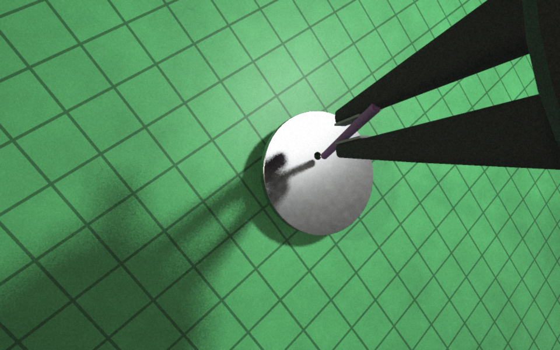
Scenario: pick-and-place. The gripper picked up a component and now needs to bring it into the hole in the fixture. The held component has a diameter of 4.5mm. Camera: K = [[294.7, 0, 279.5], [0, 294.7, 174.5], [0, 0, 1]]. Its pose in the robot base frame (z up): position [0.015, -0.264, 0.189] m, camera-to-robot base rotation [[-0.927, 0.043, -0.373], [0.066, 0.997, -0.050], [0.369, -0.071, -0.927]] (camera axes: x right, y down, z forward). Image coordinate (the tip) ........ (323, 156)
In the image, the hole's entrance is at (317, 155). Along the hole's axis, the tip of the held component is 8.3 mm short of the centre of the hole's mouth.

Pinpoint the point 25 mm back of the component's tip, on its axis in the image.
(337, 143)
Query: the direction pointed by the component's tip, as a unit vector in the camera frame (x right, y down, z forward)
[-0.16, 0.23, 0.96]
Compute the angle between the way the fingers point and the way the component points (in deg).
14 deg
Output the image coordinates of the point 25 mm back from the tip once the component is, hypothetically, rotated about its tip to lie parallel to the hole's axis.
(347, 150)
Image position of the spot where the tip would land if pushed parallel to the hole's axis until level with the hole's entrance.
(317, 157)
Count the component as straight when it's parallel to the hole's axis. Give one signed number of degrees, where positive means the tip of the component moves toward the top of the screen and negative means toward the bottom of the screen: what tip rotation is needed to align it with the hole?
12
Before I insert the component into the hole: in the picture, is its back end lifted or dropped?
Lifted
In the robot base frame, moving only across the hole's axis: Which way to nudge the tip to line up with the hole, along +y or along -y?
-y
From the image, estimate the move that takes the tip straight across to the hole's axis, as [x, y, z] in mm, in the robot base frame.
[-0.2, -1.3, 0.0]
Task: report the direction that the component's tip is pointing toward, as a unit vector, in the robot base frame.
[-0.20, 0.17, -0.97]
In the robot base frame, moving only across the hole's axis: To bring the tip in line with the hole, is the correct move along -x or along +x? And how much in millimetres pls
-x, 0.2 mm
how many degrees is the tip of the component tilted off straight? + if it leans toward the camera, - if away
-9°
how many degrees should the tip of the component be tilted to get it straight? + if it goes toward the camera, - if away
+9°
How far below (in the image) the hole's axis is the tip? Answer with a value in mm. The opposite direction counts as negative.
+1.2
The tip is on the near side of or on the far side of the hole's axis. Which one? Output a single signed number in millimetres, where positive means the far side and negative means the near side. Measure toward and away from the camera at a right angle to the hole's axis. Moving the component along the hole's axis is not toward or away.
-0.5
